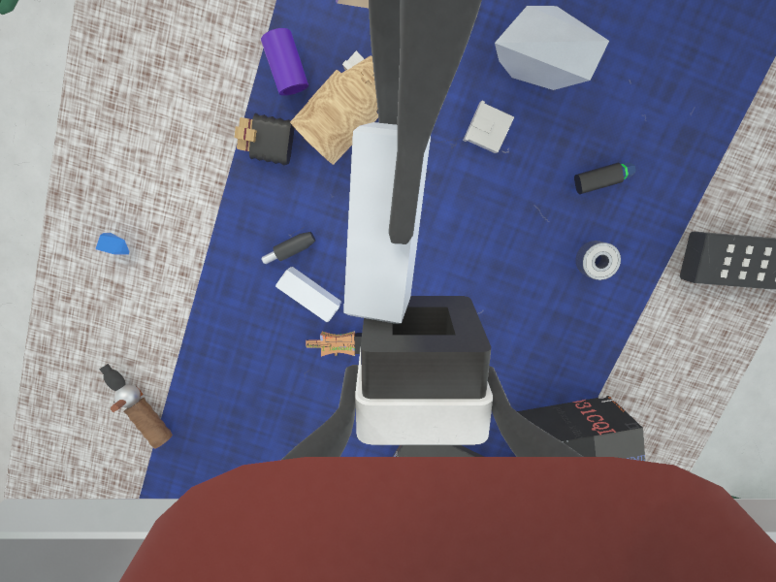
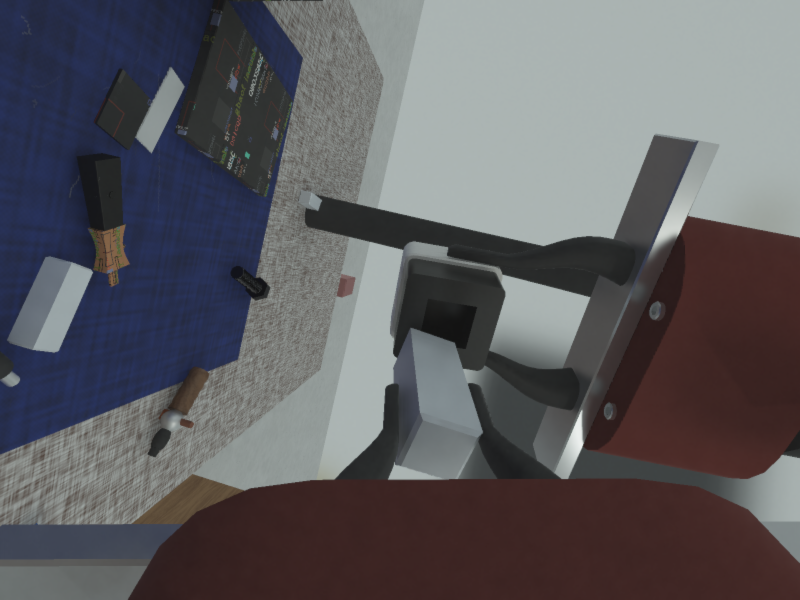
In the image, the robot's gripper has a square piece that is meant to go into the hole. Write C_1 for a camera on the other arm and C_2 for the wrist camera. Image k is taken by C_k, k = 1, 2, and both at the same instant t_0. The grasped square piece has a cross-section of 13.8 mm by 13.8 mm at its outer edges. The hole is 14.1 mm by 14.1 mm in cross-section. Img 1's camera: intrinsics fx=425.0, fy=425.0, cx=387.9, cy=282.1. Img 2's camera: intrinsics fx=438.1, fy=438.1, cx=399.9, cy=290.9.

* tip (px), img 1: (378, 308)
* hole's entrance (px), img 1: (421, 320)
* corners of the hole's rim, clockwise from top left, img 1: (391, 307), (447, 307), (455, 335), (392, 335)
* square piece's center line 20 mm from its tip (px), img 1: (385, 231)
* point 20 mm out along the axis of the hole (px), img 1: (424, 239)
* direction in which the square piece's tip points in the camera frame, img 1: [-0.09, 0.90, 0.42]
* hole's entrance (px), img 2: (447, 324)
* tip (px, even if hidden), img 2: (423, 353)
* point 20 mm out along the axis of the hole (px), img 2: (453, 363)
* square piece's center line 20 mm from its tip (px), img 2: (429, 391)
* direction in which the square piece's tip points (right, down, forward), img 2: [-0.02, -0.34, 0.94]
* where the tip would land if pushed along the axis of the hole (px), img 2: (423, 352)
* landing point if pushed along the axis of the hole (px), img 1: (378, 310)

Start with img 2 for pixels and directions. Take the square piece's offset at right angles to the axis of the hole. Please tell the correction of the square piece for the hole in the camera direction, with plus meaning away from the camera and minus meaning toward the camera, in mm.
-8.6 mm

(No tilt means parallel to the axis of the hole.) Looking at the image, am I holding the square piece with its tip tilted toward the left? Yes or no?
Yes

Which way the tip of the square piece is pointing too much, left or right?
It points too much to the left.

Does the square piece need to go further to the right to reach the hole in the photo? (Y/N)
Y

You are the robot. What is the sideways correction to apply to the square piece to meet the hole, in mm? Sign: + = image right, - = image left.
+7.7 mm

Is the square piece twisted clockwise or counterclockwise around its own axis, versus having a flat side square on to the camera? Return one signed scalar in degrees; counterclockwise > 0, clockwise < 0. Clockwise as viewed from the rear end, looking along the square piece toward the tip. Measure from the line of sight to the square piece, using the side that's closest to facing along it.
-30

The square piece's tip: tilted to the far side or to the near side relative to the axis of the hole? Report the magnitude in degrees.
4° to the far side

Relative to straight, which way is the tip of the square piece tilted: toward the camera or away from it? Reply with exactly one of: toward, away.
away

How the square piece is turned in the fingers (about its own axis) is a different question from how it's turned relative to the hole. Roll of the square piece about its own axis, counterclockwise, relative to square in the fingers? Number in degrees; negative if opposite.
-21

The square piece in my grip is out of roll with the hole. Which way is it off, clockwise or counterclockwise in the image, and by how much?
Clockwise, by 11°.

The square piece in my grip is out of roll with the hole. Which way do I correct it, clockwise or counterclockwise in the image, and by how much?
Counterclockwise, by 11°.

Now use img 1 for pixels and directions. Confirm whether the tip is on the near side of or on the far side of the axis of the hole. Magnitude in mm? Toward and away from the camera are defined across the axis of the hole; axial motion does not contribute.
4.6 mm to the far side
